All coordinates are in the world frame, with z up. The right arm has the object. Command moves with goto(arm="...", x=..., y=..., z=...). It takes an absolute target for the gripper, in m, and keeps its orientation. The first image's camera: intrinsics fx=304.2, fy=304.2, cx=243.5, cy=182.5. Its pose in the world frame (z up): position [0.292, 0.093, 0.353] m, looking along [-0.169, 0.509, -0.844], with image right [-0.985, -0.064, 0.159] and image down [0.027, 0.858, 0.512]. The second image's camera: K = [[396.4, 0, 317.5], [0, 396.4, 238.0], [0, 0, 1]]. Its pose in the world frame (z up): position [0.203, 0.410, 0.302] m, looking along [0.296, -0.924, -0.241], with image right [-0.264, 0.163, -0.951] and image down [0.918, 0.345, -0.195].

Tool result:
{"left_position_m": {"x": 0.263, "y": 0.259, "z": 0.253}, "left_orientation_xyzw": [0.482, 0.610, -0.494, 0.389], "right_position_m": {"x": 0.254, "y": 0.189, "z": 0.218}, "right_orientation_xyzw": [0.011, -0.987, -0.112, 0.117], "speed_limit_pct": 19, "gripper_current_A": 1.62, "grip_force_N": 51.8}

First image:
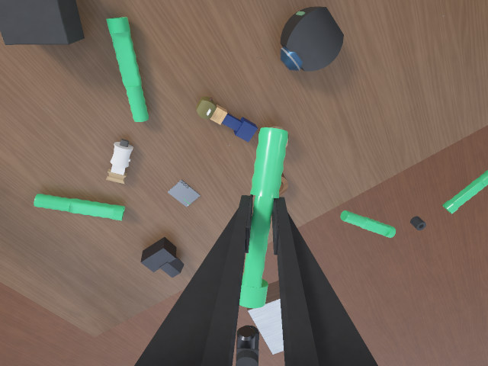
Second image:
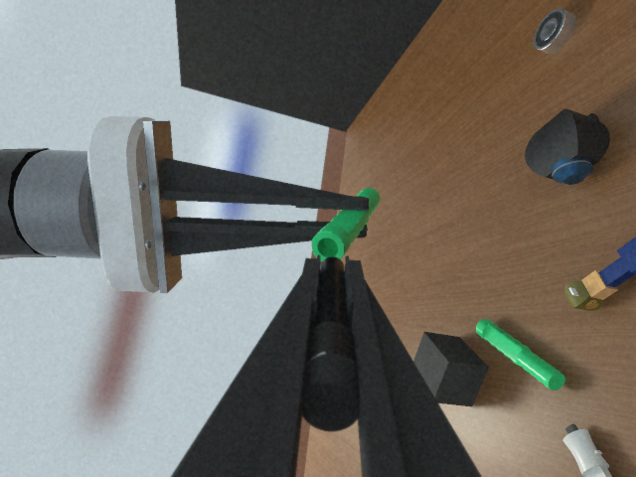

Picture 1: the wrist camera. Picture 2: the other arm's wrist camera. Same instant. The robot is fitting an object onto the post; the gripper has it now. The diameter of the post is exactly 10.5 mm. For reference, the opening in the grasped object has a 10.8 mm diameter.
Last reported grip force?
51.8 N
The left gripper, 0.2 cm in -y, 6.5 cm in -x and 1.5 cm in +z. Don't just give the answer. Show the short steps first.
Now at {"x": 0.263, "y": 0.259, "z": 0.253}
Move by {"x": -0.065, "y": -0.002, "z": 0.015}
x: 0.263 - 0.065 = 0.198
y: 0.259 - 0.002 = 0.257
z: 0.253 + 0.015 = 0.268
Answer: goto(arm="left", x=0.198, y=0.257, z=0.268)
